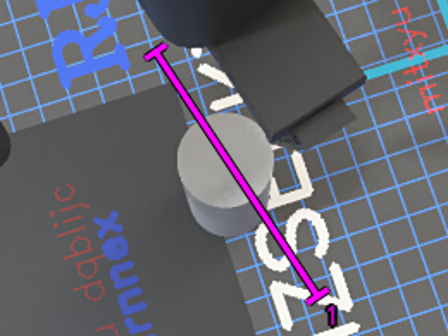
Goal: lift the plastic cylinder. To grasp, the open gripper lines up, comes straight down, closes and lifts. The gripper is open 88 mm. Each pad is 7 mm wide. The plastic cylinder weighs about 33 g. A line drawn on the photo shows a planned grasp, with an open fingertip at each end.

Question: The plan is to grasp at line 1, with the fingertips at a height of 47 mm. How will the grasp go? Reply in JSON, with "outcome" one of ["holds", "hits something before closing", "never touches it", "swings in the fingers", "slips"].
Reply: {"outcome": "holds"}
